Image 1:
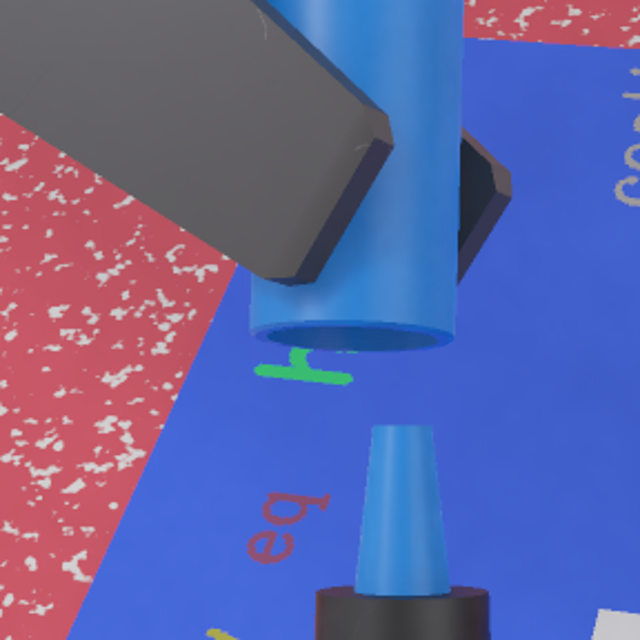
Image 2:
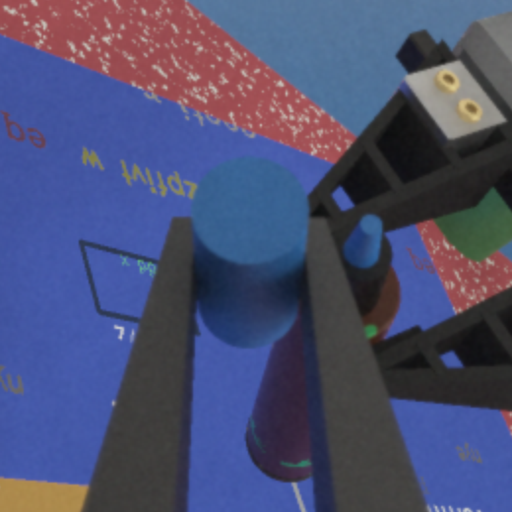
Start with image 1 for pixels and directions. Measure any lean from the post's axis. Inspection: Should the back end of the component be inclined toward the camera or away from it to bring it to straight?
The back end should be inclined 5.0° toward the camera.
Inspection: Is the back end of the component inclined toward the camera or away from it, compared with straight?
The back end is inclined 5.0° away from the camera.
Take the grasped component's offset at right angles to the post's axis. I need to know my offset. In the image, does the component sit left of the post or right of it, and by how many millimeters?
Left of it, 3.4 mm
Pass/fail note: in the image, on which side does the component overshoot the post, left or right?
Left
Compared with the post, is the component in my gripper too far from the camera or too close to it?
It's too far from the camera.
